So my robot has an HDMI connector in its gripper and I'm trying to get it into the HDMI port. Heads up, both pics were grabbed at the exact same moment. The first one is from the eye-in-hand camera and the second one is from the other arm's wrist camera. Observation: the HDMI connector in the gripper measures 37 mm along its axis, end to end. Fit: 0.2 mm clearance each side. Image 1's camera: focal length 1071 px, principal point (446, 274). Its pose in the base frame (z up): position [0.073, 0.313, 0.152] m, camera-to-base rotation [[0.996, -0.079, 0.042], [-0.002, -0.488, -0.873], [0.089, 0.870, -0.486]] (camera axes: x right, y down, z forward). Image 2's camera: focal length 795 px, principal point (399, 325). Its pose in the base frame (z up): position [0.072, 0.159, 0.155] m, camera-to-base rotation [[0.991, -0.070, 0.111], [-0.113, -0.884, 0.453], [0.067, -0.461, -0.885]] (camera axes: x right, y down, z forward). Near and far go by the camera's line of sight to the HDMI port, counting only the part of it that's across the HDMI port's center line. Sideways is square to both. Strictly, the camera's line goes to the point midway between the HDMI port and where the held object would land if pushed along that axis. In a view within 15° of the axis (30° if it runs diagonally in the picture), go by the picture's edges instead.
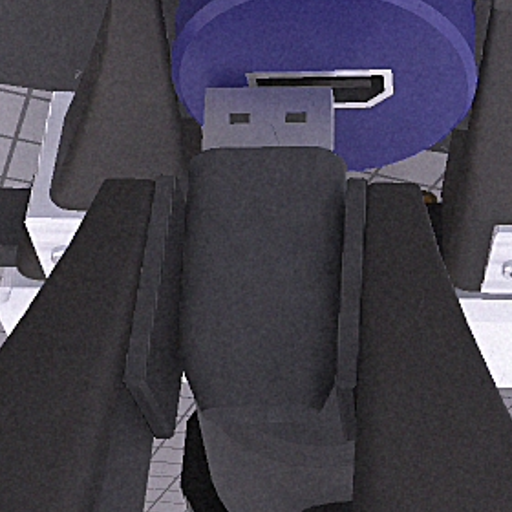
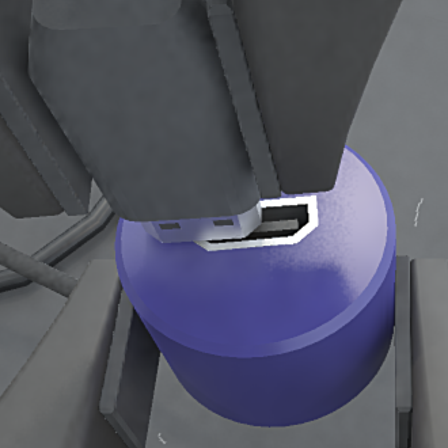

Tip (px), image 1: (271, 96)
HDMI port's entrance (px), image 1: (321, 90)
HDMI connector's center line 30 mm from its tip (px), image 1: (263, 345)
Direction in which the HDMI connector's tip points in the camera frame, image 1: [-0.04, -0.92, 0.39]
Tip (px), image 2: (204, 225)
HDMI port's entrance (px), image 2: (251, 224)
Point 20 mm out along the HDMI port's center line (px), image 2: (221, 112)
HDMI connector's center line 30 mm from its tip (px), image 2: (134, 59)
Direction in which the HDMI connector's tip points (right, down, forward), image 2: [-0.03, 0.36, 0.93]
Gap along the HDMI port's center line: 0.7 mm
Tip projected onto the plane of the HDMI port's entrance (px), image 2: (205, 228)
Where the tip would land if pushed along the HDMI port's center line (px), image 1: (271, 91)
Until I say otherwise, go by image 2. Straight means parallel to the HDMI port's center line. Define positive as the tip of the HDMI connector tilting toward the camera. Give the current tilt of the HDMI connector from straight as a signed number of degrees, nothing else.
-5
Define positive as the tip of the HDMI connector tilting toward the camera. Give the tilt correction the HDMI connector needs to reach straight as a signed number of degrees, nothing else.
5
